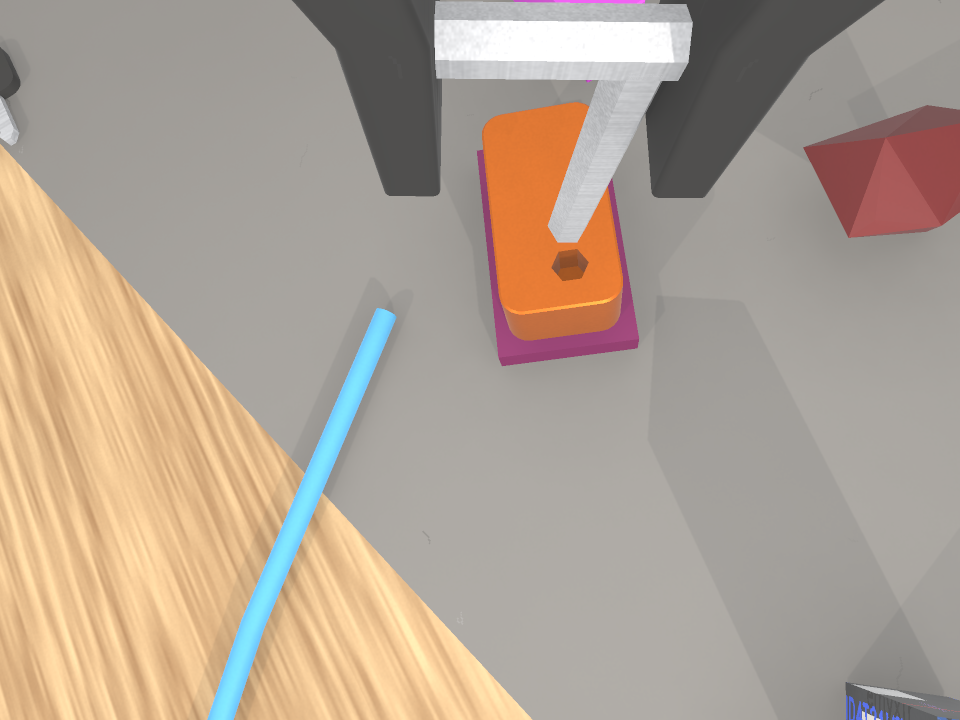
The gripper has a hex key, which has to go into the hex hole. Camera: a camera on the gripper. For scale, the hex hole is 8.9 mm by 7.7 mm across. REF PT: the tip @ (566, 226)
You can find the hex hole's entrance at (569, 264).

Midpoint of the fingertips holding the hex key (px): (544, 122)
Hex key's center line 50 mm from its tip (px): (612, 121)
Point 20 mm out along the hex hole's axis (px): (567, 225)
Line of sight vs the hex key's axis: 19.0°
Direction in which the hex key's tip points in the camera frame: [-0.02, 0.13, 0.99]
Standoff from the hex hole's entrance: 19 mm
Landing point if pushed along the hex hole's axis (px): (569, 264)
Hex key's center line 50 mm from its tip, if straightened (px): (555, 70)
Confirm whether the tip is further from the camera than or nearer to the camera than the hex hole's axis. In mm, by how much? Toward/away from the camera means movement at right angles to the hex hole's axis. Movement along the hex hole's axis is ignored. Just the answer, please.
0 mm
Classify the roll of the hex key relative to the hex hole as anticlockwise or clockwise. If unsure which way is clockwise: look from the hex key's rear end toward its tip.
Clockwise
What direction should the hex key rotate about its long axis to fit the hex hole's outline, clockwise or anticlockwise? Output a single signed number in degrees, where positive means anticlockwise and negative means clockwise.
+6.1
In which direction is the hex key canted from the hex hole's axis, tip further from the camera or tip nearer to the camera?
Further
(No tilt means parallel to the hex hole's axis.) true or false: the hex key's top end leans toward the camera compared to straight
true
